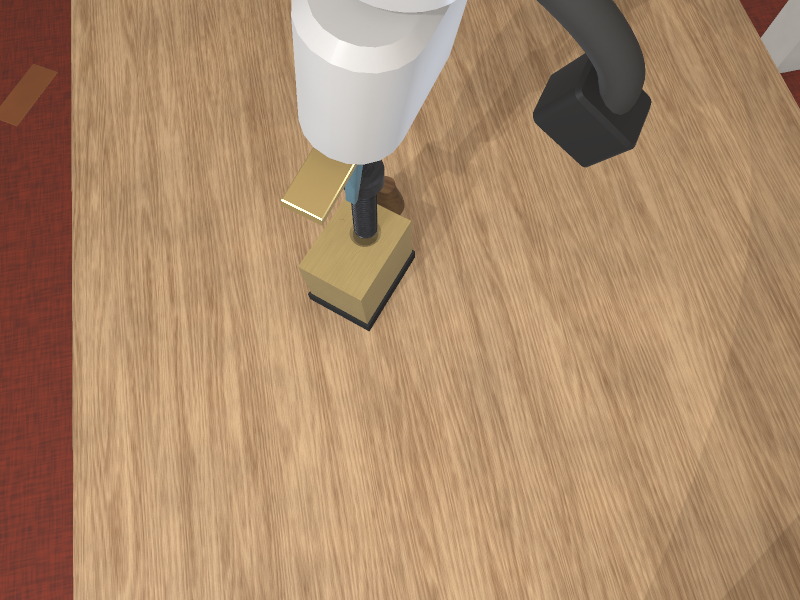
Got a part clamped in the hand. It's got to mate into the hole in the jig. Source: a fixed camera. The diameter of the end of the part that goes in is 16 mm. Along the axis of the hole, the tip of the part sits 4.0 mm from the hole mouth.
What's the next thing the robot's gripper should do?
Swing the part's top 3° left, pivoting on its leading end. Move the part 1 mm left and 1 mm toward the camera. Then push it straight in.
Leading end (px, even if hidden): (365, 228)
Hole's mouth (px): (365, 232)
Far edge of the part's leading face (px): (363, 219)
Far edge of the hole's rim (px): (363, 221)
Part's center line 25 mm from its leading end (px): (364, 209)
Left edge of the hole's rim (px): (352, 234)
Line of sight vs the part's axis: 28°
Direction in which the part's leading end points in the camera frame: [-0.03, 0.35, 0.94]
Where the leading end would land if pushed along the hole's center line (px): (366, 231)
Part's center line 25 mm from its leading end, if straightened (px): (362, 210)
